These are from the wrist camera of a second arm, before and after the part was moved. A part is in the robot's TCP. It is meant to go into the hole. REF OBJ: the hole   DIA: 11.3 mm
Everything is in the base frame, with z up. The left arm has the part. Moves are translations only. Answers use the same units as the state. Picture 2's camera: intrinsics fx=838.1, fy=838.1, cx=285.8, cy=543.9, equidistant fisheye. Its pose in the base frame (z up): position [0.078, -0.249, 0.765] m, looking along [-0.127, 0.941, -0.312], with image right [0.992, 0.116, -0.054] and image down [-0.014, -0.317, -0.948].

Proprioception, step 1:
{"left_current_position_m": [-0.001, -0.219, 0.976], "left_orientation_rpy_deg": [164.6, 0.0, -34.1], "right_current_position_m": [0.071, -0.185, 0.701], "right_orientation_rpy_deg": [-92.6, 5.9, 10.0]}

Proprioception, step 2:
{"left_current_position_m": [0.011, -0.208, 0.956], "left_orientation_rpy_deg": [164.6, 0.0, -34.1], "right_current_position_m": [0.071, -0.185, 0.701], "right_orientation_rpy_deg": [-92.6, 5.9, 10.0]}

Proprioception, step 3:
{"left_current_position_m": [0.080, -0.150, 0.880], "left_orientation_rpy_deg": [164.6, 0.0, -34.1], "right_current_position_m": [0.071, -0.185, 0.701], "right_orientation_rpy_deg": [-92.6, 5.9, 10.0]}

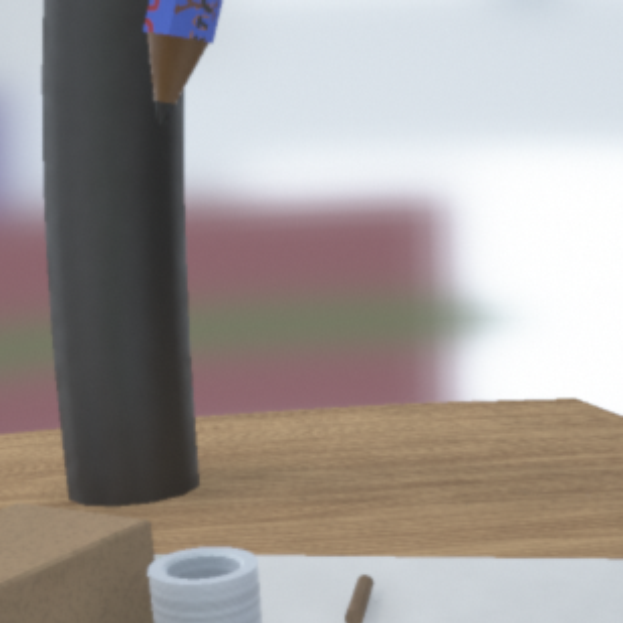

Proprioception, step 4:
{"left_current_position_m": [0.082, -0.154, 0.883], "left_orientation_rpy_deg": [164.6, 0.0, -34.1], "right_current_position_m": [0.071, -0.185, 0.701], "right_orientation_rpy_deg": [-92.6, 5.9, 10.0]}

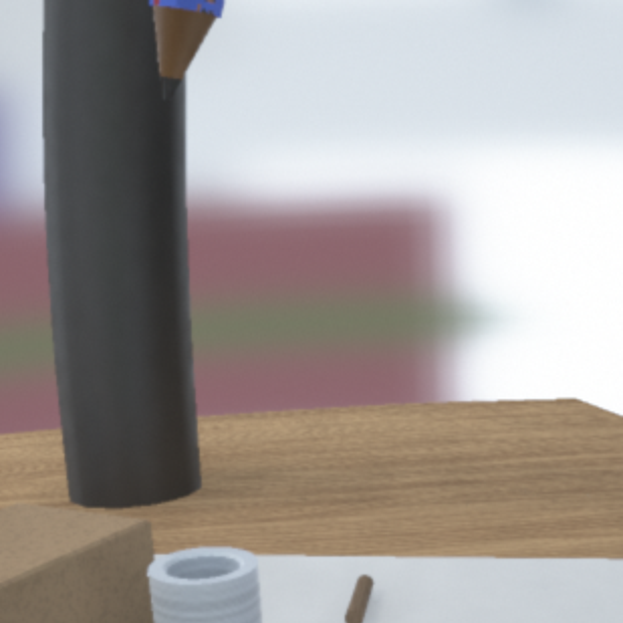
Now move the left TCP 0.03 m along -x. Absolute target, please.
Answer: [0.052, -0.154, 0.883]
